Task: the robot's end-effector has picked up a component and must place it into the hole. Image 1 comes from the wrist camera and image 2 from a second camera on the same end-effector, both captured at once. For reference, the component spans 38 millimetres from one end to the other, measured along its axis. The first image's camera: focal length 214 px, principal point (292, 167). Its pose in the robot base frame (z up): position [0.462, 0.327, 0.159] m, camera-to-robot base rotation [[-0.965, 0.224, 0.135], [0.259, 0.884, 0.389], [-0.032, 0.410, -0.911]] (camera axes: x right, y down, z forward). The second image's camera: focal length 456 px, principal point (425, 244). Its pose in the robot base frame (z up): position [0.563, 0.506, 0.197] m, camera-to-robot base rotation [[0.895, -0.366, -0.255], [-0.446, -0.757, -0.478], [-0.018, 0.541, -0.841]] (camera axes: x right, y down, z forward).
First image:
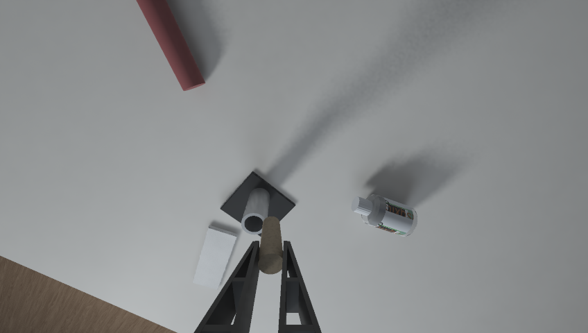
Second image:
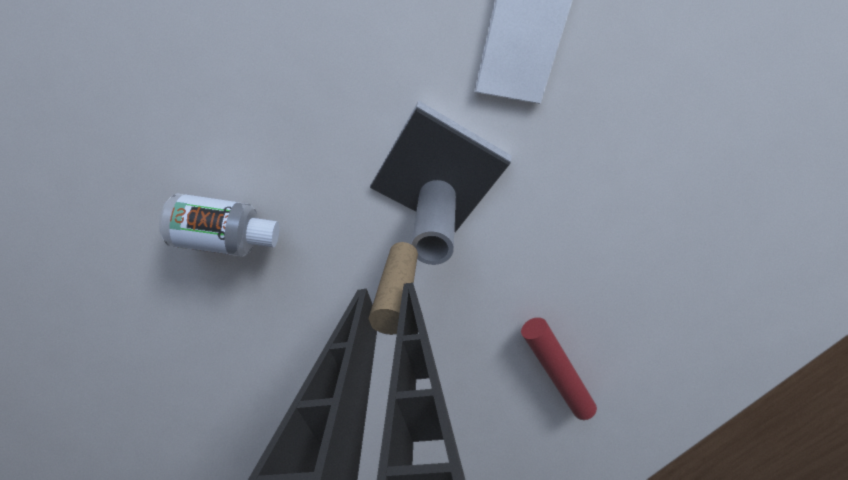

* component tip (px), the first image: (271, 223)
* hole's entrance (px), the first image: (253, 224)
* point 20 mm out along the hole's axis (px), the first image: (249, 243)
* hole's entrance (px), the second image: (432, 248)
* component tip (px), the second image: (403, 253)
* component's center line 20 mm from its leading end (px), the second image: (395, 286)
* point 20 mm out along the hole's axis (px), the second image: (429, 281)
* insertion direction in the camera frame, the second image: [0.07, -0.62, 0.78]
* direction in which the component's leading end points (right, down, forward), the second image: [0.12, -0.63, 0.77]
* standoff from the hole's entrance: 0.4 mm
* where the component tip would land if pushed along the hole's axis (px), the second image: (403, 252)
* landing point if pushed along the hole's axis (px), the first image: (271, 223)
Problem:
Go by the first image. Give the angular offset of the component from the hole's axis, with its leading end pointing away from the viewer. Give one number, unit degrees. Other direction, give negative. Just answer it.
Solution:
1
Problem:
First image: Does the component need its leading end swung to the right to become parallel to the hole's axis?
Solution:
yes
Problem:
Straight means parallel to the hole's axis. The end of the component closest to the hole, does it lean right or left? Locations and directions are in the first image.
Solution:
It leans left.
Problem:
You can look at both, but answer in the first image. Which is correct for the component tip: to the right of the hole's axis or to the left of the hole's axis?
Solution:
right
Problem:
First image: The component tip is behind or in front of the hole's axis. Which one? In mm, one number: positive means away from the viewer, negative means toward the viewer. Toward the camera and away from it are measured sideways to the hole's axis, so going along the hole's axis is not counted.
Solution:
-2.4
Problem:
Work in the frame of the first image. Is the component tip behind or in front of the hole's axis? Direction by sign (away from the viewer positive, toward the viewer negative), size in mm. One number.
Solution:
-2.4
